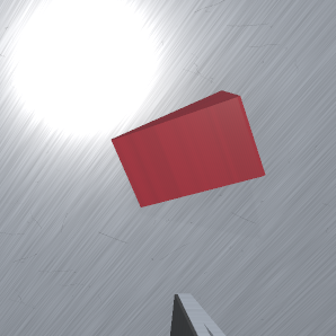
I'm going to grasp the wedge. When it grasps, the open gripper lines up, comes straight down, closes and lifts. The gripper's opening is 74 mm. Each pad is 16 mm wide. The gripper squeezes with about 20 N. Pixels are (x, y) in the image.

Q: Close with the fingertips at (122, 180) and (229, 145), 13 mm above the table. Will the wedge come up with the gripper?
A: No
